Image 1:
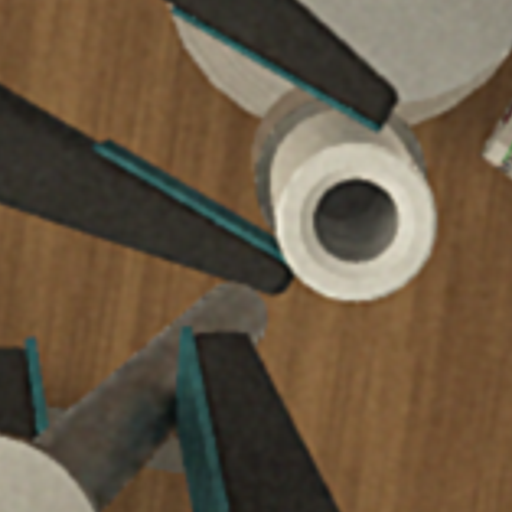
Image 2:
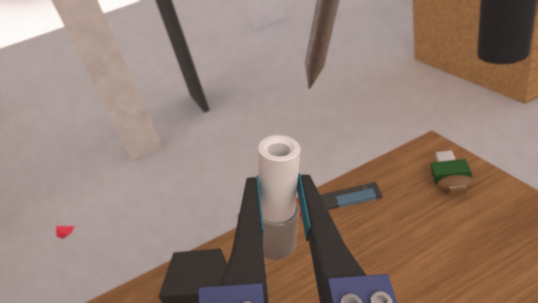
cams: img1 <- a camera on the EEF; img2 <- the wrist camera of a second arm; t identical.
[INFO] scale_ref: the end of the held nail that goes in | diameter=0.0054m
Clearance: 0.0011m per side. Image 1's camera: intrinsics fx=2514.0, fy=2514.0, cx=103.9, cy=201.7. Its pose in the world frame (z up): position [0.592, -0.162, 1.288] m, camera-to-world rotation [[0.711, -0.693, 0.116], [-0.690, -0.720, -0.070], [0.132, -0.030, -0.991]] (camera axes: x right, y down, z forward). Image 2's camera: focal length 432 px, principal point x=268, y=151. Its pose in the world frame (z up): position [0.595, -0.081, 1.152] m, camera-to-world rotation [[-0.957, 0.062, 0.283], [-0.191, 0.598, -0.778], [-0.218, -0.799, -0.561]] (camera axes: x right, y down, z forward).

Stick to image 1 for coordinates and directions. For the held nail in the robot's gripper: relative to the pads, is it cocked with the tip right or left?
right

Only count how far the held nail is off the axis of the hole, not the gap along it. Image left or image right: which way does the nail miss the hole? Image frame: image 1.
Image left

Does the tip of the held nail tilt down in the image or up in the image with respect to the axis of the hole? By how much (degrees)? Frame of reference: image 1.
down, 1°

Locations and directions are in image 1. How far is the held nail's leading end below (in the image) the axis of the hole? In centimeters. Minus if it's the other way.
0.24
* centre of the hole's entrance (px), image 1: x=356, y=222
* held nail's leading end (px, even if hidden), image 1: x=249, y=301
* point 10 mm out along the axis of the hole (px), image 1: x=363, y=240
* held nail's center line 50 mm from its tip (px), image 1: x=115, y=430
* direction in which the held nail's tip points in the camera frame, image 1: [0.21, -0.11, 0.97]
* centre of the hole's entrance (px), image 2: x=279, y=146
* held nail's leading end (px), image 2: x=309, y=87
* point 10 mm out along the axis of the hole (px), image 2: x=280, y=121
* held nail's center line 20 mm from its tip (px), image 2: x=322, y=24
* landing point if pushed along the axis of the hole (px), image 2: x=303, y=159
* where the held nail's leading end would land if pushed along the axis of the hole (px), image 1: x=246, y=249
